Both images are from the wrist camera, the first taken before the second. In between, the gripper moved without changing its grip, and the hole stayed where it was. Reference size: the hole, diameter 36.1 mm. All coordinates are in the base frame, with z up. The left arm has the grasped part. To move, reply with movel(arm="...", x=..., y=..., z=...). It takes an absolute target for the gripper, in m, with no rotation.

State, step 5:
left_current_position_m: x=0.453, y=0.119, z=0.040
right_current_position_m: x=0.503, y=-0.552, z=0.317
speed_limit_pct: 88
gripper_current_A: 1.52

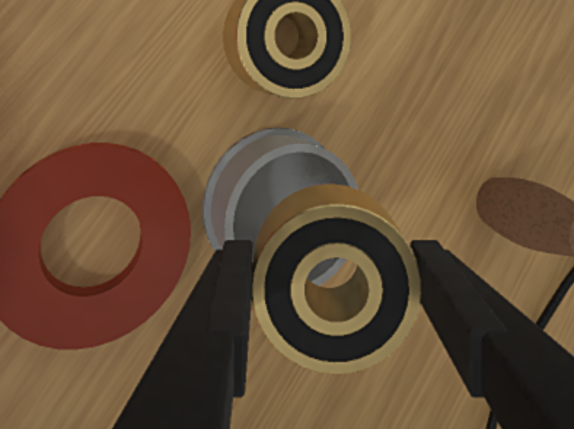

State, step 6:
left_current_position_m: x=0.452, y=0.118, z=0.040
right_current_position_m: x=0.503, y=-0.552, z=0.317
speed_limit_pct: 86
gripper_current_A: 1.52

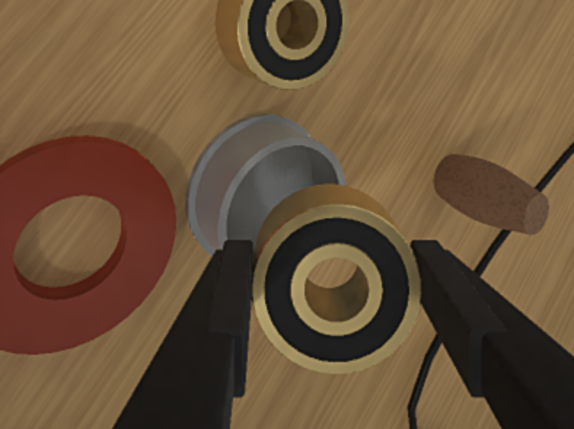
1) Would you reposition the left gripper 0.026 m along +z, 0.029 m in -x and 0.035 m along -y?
movel(arm="left", x=0.423, y=0.083, z=0.066)
